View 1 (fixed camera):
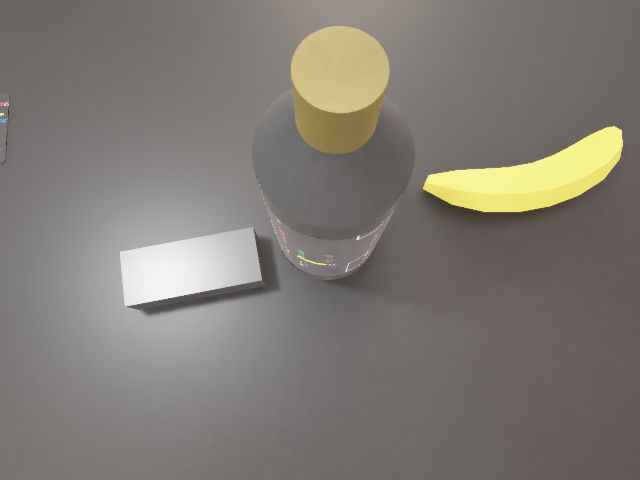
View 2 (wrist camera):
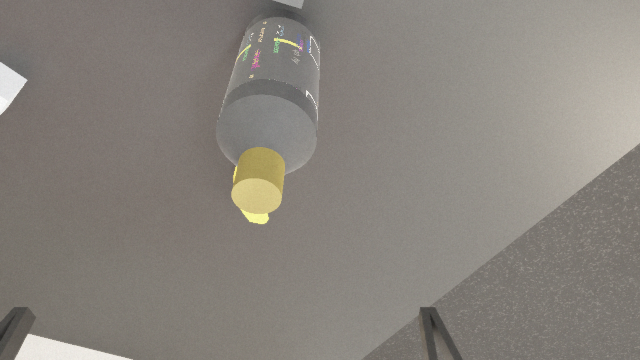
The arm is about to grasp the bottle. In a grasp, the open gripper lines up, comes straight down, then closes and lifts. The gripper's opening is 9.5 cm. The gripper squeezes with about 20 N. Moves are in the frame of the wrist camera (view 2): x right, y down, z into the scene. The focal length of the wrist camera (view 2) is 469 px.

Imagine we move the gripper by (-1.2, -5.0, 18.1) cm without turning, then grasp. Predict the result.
It's held firmly, and lifts cleanly.

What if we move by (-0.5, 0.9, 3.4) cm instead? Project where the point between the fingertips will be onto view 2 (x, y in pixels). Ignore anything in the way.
(229, 311)

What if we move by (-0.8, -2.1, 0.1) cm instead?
(191, 225)
